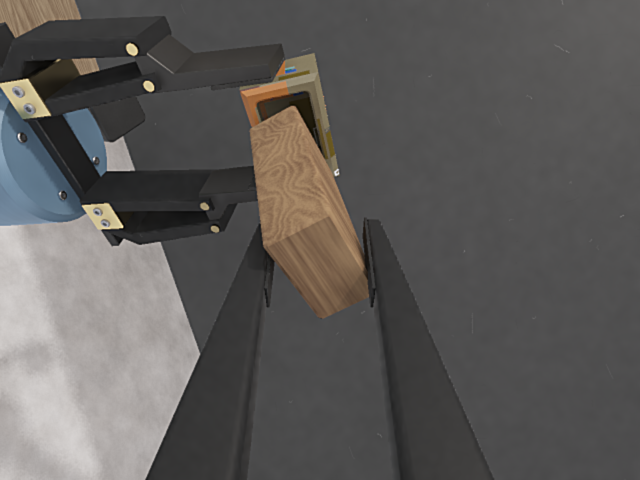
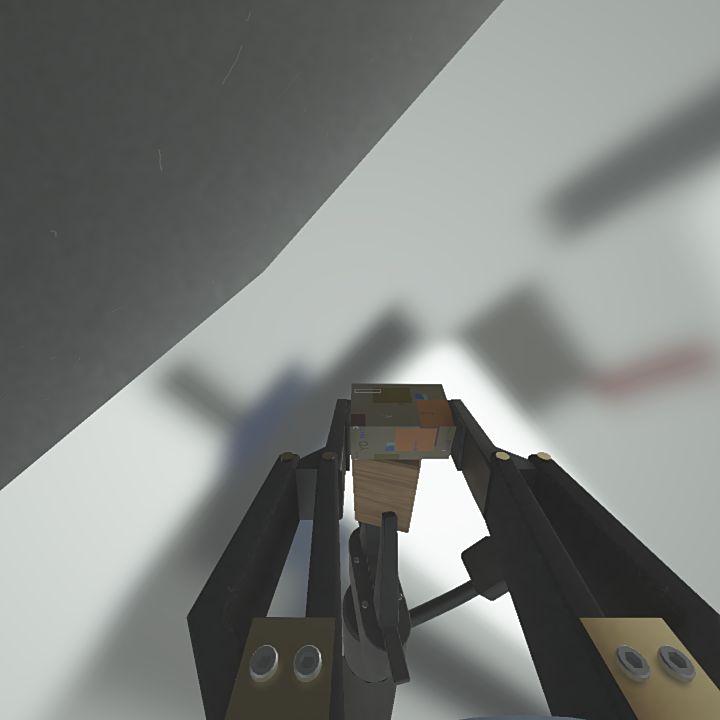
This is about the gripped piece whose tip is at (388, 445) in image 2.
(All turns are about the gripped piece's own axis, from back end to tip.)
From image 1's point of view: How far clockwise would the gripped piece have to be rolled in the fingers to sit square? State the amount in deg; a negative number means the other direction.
26

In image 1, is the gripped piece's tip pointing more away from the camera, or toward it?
away

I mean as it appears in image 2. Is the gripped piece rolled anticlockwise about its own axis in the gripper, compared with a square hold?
no

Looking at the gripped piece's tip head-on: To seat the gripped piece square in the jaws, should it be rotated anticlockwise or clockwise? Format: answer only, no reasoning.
anticlockwise
